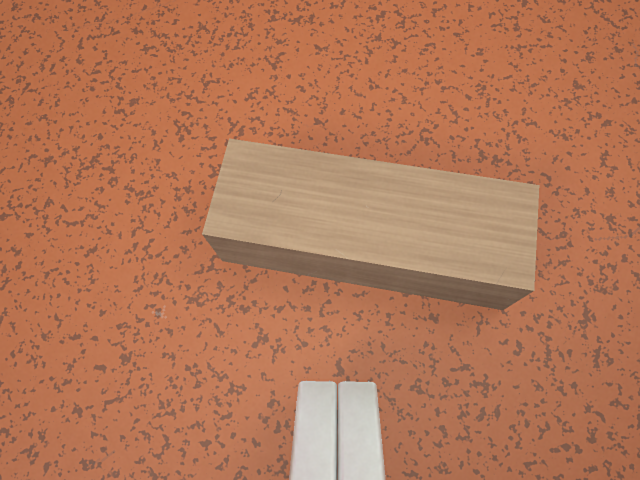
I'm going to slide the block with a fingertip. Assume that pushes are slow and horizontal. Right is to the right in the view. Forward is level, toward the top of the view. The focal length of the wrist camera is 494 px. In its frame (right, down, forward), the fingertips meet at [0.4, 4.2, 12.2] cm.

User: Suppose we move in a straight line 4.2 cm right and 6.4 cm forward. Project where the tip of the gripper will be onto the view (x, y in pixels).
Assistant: [480, 175]

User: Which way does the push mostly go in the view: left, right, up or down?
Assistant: up

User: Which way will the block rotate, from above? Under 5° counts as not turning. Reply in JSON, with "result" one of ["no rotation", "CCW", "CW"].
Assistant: {"result": "CCW"}
